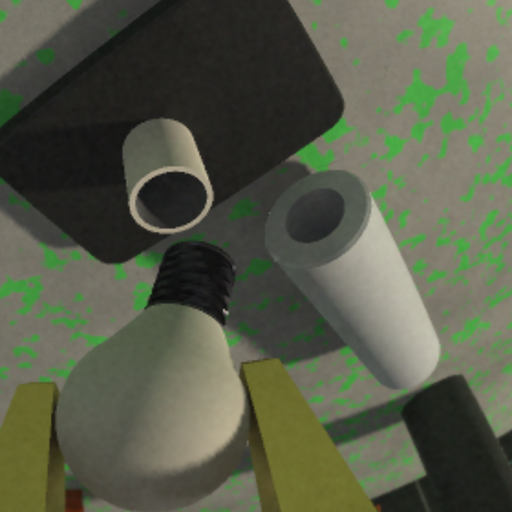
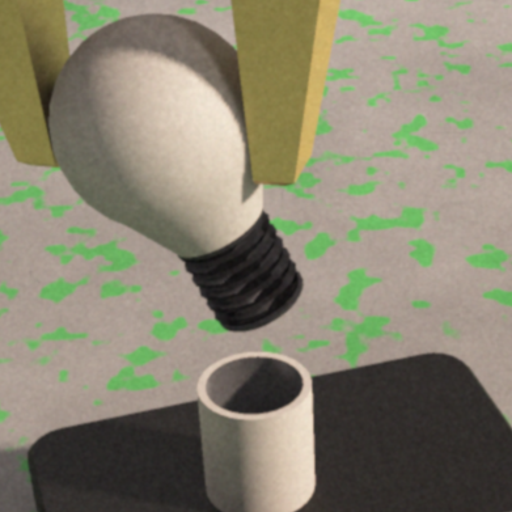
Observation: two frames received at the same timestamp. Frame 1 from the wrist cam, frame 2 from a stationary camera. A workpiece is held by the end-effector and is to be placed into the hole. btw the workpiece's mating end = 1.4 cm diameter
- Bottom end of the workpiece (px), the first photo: (200, 263)
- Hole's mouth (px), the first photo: (171, 201)
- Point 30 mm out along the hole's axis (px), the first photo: (199, 315)
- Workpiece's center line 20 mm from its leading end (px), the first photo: (172, 359)
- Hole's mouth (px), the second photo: (254, 384)
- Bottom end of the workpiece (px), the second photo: (262, 303)
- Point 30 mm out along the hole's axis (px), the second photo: (243, 210)
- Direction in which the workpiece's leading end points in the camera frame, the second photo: [0.42, 0.74, 0.52]
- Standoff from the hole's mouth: 16.5 mm
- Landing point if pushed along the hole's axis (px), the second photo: (267, 395)
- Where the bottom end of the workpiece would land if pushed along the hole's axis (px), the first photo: (184, 207)
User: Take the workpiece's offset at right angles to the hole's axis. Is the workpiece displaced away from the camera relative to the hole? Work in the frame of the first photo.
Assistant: Yes
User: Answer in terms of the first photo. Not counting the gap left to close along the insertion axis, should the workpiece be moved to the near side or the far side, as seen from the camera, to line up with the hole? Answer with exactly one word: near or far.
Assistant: near
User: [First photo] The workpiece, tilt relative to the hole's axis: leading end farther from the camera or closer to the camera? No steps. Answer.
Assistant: Closer
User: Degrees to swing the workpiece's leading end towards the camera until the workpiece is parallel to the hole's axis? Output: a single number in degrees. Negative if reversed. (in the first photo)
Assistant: -2
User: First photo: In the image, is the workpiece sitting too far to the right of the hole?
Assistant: Yes
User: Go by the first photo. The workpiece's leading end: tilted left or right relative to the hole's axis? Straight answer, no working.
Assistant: Right
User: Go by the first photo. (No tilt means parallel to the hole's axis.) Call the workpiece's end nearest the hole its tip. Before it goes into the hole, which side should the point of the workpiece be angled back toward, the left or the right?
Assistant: It should be angled back toward the left.
